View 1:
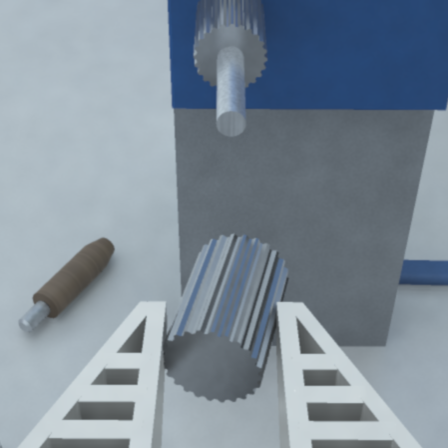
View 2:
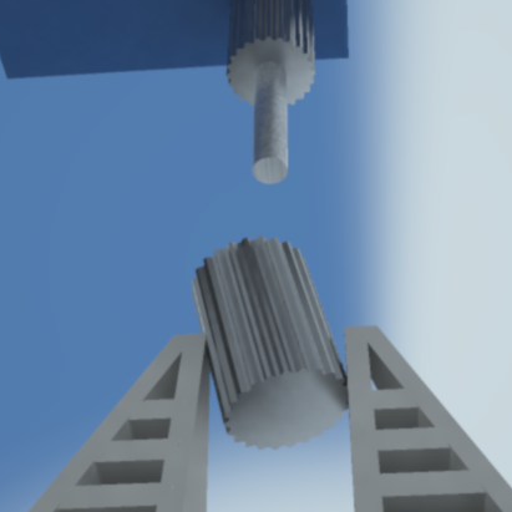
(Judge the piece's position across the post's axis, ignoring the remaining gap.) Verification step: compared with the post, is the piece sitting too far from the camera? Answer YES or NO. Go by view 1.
YES
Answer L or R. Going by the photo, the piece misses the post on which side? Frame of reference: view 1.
R
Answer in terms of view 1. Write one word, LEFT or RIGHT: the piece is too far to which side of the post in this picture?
RIGHT
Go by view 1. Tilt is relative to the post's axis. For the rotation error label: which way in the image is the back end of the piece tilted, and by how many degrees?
Left, 13°
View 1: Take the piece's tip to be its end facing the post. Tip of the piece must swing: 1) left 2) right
1
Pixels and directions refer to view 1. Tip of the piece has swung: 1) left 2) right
2
